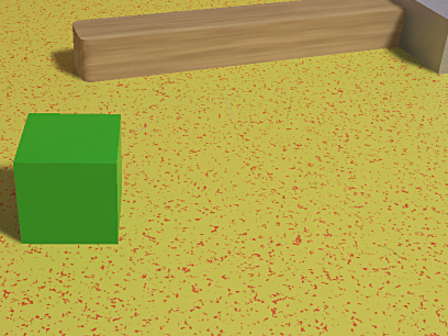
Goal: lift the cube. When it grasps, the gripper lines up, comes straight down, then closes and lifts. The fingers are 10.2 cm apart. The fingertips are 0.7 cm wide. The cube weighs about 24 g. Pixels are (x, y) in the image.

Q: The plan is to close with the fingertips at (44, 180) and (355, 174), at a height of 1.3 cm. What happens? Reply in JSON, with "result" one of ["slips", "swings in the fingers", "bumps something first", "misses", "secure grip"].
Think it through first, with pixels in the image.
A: Way in: a finger hits the cube at (40, 140).
Answer: {"result": "bumps something first"}
